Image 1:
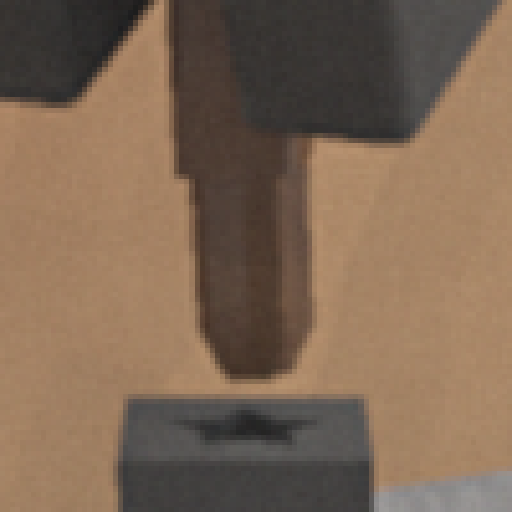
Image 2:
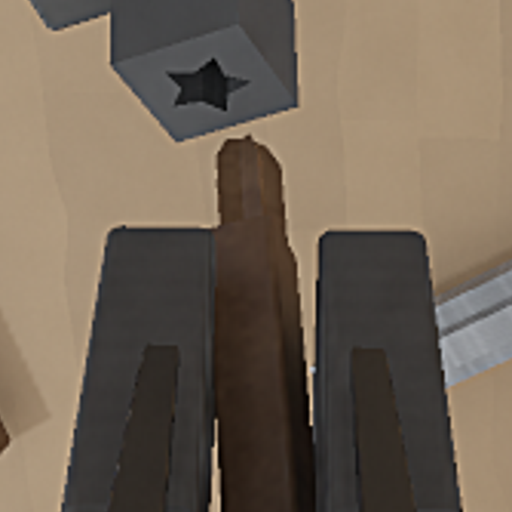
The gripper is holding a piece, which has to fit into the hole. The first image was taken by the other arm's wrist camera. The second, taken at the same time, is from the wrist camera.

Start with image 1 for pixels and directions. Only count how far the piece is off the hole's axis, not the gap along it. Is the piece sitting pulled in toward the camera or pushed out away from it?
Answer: Pushed out away from the camera, 9 mm.
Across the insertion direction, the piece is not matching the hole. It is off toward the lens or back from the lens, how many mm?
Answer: Back from the lens, 9 mm.
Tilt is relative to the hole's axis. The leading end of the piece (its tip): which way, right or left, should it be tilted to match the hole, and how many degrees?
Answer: Left, 2.6°
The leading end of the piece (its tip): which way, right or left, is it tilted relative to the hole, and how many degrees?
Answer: Right, 2.6°
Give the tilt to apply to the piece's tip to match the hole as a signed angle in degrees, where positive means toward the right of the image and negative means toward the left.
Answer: -2.6°
